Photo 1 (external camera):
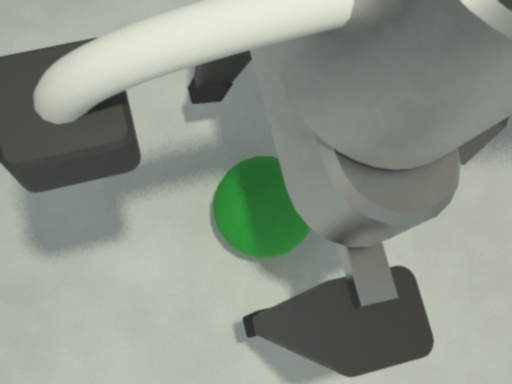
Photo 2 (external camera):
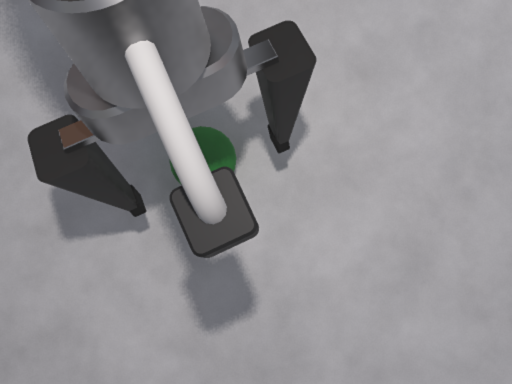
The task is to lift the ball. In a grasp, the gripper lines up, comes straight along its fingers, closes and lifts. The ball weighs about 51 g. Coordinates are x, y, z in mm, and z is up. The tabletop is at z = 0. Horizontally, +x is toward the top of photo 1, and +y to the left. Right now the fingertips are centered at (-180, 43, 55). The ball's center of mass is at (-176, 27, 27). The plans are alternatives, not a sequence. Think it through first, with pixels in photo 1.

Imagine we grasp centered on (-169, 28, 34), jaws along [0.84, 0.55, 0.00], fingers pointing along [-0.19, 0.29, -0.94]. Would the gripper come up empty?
Open fingertips: (207, 110) and (320, 279)
Their height above the table: 34 mm
Way in: clear.
The fingers overlap it by 21 mm from their tips.
Width at the pads: 51 mm
Once gripped, the pads press on it about 10° from head-on.
Weight: about 51 g
Center of mass: (264, 207)
The pads can hold that.
Answer: No.

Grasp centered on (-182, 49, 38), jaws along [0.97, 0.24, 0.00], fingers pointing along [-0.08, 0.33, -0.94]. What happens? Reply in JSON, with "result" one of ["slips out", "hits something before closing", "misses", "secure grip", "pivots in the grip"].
Open fingertips: (198, 117) and (245, 318)
Their height above the table: 38 mm
Way in: clear.
The fingers overlap it by 18 mm from their tips.
They meet a corner or a slope.
That's too steep for friction to hold.
Answer: {"result": "slips out"}

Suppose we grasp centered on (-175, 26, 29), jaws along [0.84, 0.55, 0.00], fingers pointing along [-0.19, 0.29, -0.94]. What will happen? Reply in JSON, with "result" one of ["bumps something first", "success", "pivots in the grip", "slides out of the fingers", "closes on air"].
Open fingertips: (211, 123) and (324, 290)
Their height above the table: 29 mm
Way in: clear.
The fingers overlap it by 25 mm from their tips.
Width at the pads: 53 mm
Once gripped, the pads press on it about 10° from head-on.
Weight: about 51 g
Center of mass: (264, 207)
The pads can hold that.
Answer: {"result": "success"}
